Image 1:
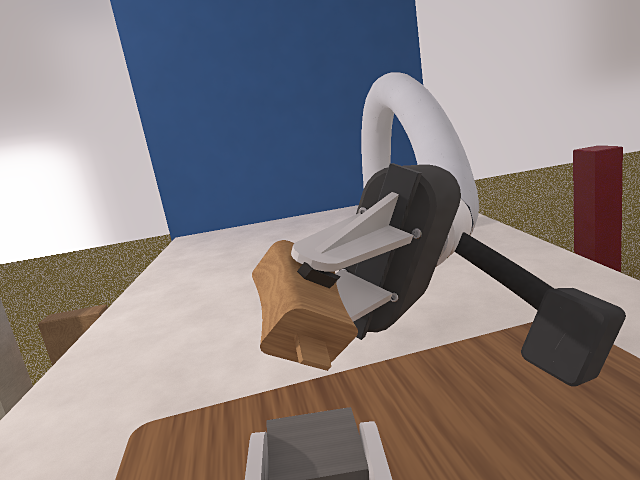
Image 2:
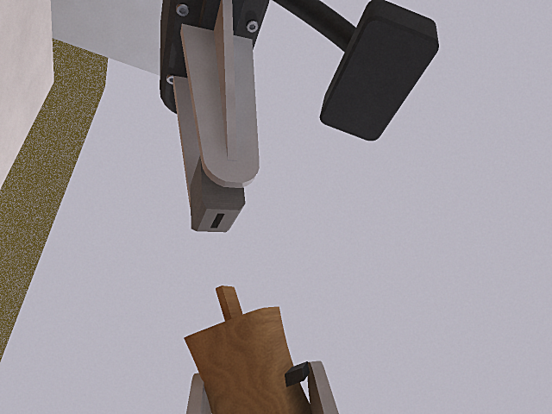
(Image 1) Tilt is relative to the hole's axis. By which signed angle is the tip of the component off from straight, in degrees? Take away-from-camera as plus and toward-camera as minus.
+15°
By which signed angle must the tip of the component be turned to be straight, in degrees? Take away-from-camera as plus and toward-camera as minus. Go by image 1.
-15°
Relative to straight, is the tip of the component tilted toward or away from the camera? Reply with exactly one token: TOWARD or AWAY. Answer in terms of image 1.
AWAY
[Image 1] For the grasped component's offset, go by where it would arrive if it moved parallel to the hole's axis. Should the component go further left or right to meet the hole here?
left
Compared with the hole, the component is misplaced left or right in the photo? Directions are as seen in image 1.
Right
